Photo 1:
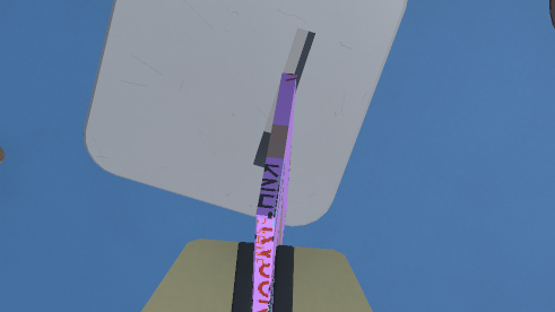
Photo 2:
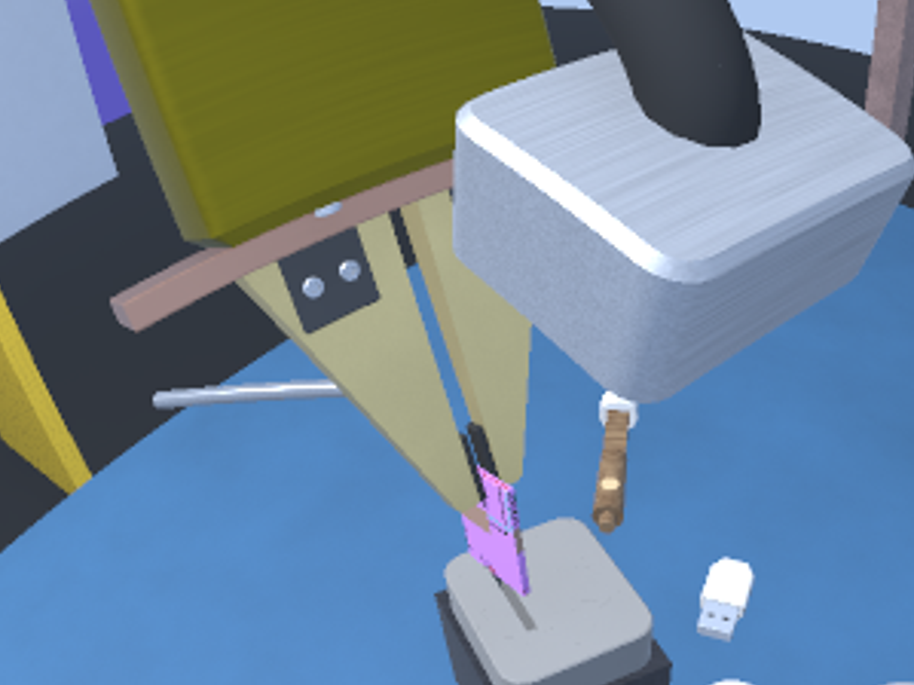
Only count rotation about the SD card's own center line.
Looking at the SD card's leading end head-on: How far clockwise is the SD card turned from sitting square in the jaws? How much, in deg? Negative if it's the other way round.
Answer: 0
